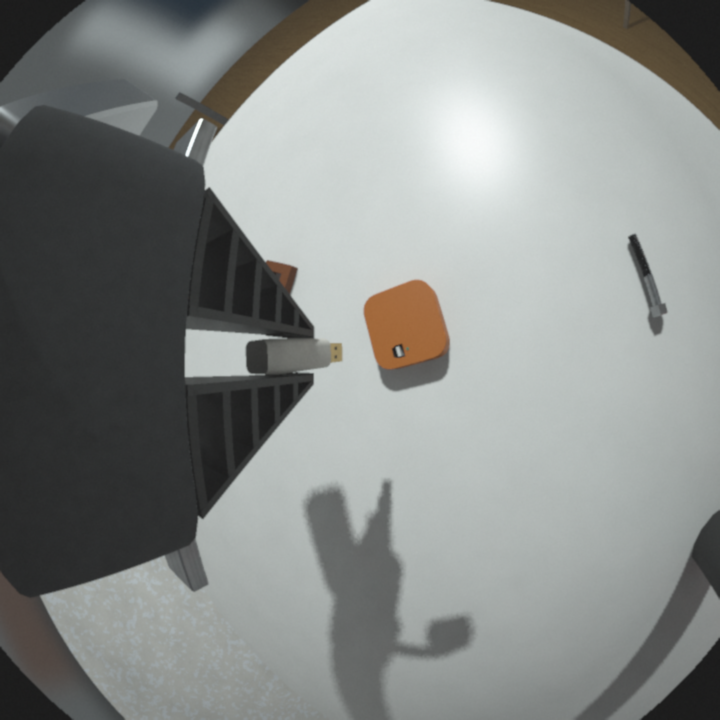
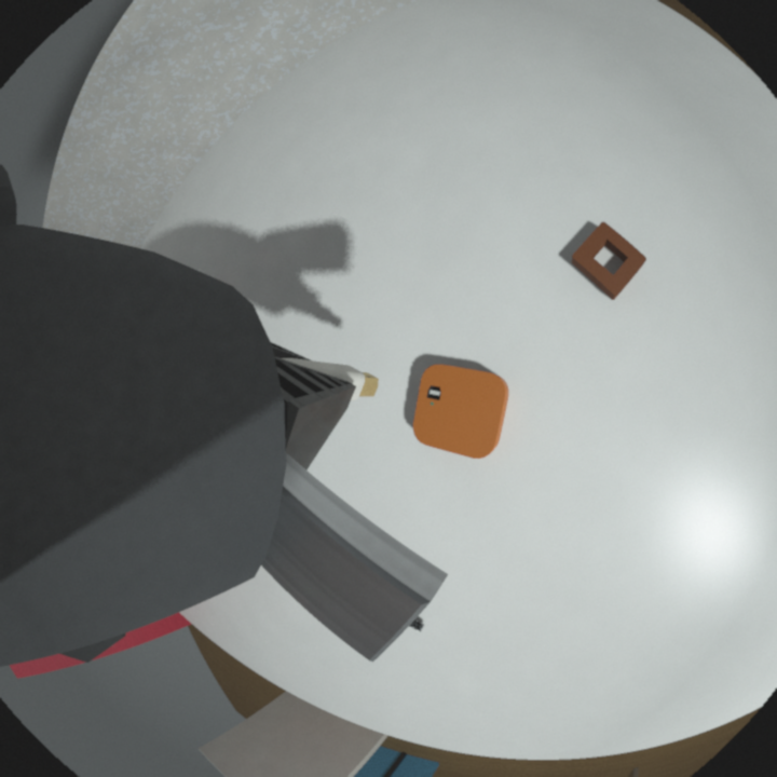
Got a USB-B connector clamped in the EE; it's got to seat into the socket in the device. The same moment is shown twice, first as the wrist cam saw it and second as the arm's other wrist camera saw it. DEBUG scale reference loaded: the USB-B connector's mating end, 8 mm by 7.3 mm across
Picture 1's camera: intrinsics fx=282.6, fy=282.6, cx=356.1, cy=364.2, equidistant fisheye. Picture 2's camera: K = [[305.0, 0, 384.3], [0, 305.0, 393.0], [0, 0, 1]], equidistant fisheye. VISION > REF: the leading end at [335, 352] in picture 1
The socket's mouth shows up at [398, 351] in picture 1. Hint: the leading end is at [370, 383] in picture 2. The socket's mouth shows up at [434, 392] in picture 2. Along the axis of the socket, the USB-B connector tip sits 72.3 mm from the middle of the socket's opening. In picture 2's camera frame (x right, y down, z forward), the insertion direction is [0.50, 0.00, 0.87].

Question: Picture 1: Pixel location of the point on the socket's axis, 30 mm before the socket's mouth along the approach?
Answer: [380, 350]

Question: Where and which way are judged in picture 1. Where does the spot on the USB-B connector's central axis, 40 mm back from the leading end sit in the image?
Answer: [270, 356]

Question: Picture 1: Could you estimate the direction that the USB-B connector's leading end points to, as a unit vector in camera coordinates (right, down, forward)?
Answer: [0.46, -0.07, 0.89]

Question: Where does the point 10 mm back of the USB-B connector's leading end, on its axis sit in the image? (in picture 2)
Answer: [354, 383]

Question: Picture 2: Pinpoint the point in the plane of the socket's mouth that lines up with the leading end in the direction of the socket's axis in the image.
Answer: [434, 387]

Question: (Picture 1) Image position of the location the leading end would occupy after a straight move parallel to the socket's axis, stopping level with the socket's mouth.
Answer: [393, 353]

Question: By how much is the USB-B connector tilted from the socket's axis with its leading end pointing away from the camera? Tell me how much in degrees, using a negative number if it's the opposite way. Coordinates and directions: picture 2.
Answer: -3

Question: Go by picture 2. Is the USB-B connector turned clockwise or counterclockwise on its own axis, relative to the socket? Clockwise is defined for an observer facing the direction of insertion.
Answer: clockwise

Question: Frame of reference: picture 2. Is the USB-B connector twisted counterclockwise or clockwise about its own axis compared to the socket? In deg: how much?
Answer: clockwise, 16°

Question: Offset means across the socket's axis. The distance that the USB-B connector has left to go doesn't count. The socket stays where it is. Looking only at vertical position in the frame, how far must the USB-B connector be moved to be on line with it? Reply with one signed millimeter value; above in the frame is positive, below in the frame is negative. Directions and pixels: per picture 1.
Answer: +1 mm
